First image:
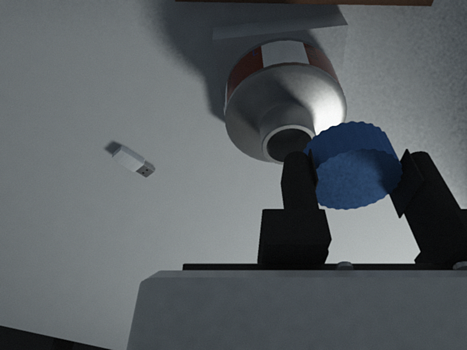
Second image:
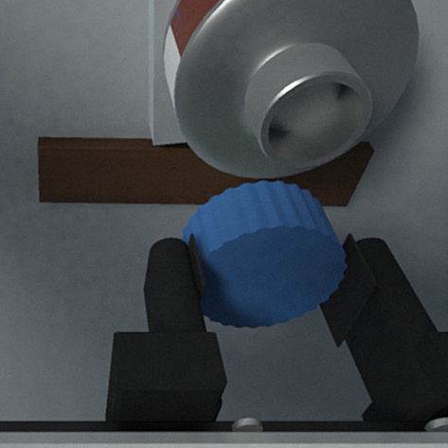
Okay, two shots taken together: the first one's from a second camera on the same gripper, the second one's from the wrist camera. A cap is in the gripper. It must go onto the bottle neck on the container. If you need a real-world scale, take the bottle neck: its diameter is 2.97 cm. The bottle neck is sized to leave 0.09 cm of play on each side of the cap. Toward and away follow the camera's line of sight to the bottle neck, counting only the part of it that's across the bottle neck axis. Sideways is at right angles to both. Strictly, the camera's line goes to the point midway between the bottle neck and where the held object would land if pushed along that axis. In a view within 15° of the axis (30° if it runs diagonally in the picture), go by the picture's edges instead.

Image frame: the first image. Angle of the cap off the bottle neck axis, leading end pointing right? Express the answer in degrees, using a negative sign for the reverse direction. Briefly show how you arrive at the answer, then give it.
Leading end at [344, 154]
10 mm back along its center line: [350, 171]
If it were straight, that would be at [350, 171]
The difference has a component of 0.0 px left
At about 2.53 px/mm, that's 0.0 / 2.53 = 0.0 mm
Its back end leans asin(0.0 / 10) = 0° that way
So: 0
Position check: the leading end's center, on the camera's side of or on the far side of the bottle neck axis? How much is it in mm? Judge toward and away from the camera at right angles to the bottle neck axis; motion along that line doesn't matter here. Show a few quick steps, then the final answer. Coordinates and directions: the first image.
The first image: leading end at [344, 154], bottle neck at [289, 146]
The second image: leading end at [250, 237], bottle neck at [314, 124]
Let g be the gap along the axis, d the offset away from the first image's camera, and s the offset to the right in the first image
s ≈ 23.9 mm
In the first image it looks 7.9 mm out along the axis: 0.68 g + 0.73 d - 0.07 s = 7.9
In the second image it looks 17.2 mm out along the axis: 0.62 g - 0.73 d - 0.28 s = 17.2
Solving: g = 25.7 mm, d = -10.9 mm
So: Camera's side, 10.9 mm
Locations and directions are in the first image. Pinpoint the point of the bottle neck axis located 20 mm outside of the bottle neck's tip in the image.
[294, 173]
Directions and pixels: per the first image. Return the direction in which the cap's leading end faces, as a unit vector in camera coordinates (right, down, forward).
[0.00, -0.73, 0.69]
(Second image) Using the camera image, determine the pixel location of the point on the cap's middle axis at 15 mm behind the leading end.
[264, 278]
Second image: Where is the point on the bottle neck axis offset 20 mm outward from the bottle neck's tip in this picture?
[340, 167]
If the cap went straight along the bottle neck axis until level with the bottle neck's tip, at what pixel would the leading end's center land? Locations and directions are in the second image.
[230, 178]
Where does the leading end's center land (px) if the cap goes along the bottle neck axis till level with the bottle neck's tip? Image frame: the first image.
[332, 118]
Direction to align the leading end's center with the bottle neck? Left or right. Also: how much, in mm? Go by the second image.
Right, 25.8 mm
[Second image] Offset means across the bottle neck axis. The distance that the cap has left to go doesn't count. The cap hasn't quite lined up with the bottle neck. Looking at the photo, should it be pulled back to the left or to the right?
It should be pulled back to the right.
